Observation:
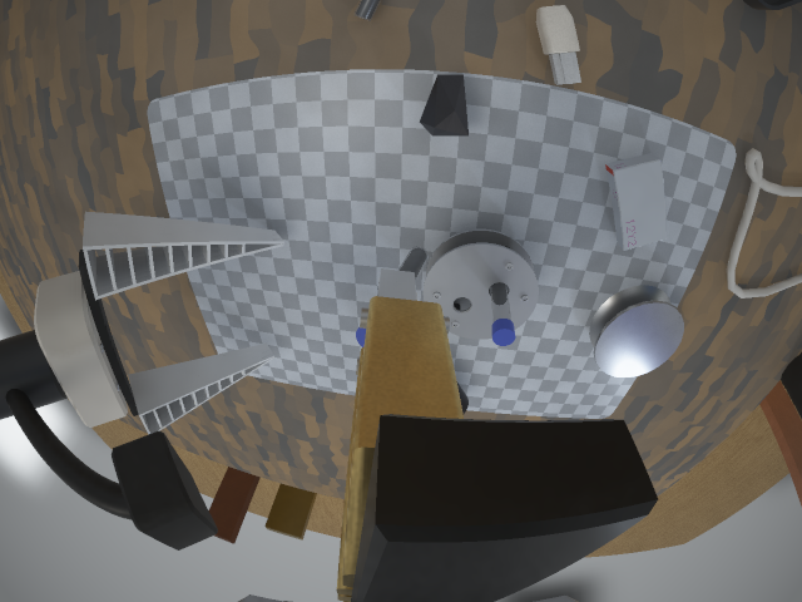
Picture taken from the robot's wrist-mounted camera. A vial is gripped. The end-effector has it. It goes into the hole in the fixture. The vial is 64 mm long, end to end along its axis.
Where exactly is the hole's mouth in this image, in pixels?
[462, 305]
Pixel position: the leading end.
[419, 253]
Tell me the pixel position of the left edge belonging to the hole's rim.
[453, 304]
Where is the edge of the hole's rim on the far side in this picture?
[461, 312]
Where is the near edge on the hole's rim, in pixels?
[463, 298]
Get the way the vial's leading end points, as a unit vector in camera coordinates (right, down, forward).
[0.27, -0.52, 0.81]
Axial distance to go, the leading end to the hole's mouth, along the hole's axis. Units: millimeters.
13.0 mm
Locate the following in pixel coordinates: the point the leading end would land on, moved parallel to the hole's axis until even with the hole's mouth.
[422, 240]
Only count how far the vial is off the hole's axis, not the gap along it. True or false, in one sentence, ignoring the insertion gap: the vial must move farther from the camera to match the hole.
True, it must move farther from the camera.
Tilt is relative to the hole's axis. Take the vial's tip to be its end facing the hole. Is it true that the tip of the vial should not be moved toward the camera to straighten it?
No
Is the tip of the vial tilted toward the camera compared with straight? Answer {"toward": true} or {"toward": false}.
{"toward": false}
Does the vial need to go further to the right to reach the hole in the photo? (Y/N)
Y
